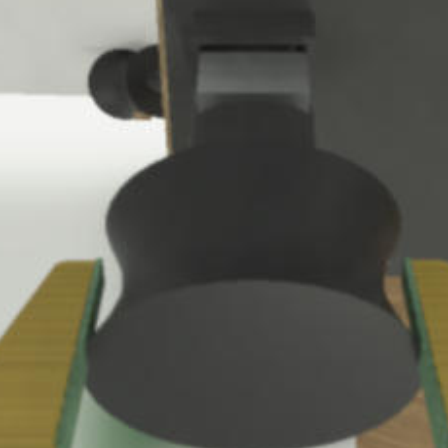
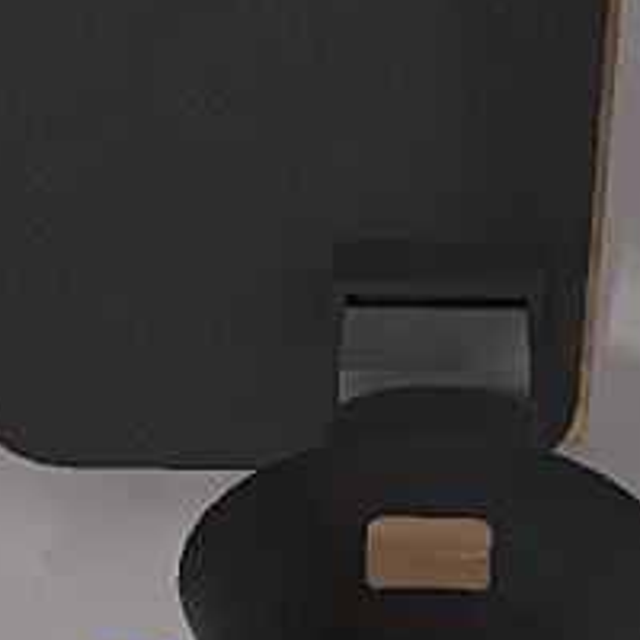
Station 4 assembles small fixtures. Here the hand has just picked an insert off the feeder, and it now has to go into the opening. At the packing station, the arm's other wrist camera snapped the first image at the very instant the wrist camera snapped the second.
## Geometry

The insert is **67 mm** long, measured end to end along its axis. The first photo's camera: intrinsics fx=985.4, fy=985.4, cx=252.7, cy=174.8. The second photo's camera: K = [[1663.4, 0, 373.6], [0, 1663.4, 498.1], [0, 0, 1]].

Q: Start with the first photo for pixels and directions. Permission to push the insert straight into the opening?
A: Yes. It's lined up and straight, so slide it straight in.
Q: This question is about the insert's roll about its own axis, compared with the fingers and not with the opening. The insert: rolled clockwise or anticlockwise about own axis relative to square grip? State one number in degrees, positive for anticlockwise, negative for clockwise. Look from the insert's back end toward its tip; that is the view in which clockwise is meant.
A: 0.0
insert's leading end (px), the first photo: [253, 81]
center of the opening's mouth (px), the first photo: [253, 76]
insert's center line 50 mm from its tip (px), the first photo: [253, 280]
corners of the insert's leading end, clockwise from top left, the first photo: [202, 52], [303, 52], [301, 108], [204, 108]
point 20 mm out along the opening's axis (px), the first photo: [253, 143]
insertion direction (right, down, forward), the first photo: [0.00, -0.64, 0.77]
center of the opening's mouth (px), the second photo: [435, 349]
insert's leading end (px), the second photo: [435, 357]
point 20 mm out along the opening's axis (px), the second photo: [432, 455]
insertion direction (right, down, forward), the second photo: [0.04, -0.59, 0.81]
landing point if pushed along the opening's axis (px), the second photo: [435, 349]
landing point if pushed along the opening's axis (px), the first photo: [253, 76]
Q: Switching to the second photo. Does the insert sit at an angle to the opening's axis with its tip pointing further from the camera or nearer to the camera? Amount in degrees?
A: 0.0°
